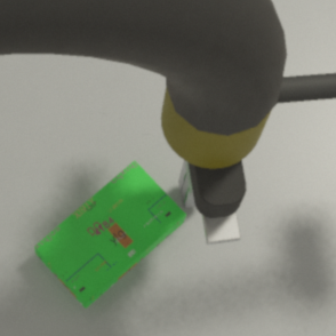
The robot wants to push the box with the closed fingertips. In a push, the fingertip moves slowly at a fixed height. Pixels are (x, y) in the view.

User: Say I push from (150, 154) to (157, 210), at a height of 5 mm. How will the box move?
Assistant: It slides, and turns clockwise by about 20° (seen from above).
